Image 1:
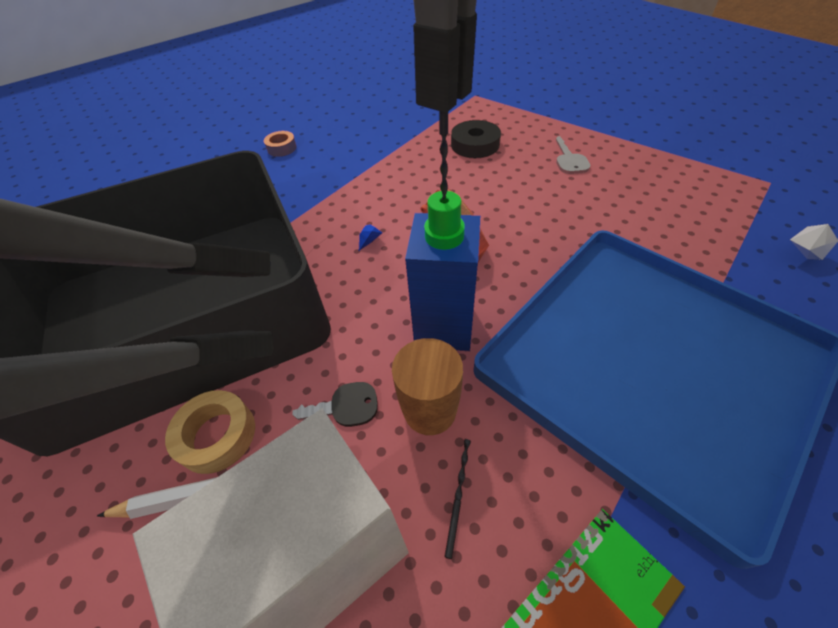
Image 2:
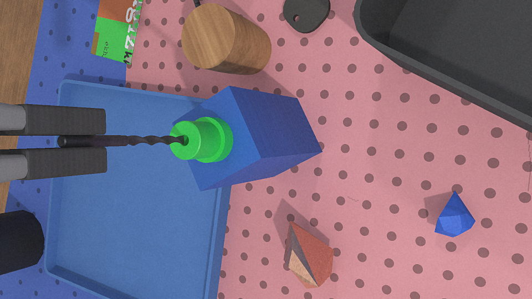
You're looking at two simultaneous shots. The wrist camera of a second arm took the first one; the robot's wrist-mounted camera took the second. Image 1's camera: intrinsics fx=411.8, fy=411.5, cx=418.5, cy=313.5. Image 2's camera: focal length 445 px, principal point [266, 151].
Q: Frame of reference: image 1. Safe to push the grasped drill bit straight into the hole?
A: Yes. It's lined up and straight, so push it straight in.
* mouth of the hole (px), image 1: [444, 200]
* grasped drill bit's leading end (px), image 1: [443, 198]
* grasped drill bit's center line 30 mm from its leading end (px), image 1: [443, 136]
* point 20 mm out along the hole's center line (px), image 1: [444, 161]
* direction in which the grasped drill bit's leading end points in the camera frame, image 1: [0.05, 0.61, 0.79]
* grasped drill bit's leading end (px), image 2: [182, 140]
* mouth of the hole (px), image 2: [184, 140]
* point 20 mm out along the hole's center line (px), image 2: [149, 141]
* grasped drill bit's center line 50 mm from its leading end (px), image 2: [78, 141]
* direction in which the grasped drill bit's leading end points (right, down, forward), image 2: [0.45, -0.03, 0.89]
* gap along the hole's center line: 1.2 mm
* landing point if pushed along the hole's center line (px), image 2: [184, 140]
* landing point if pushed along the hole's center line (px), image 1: [443, 200]
